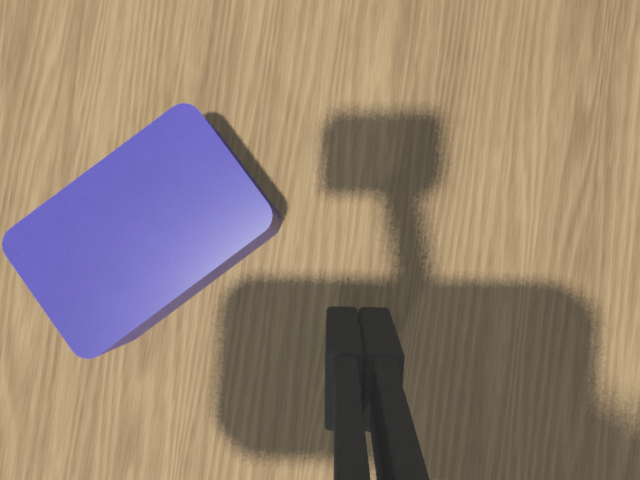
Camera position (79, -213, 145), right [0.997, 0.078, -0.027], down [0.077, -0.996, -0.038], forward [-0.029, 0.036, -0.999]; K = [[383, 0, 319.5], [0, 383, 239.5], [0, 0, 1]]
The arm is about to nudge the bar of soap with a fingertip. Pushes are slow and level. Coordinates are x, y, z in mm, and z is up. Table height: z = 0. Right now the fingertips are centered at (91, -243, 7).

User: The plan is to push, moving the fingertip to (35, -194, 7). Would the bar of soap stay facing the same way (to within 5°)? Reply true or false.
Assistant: false

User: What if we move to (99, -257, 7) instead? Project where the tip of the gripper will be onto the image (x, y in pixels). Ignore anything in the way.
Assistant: (377, 382)

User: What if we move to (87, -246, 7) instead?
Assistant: (347, 349)
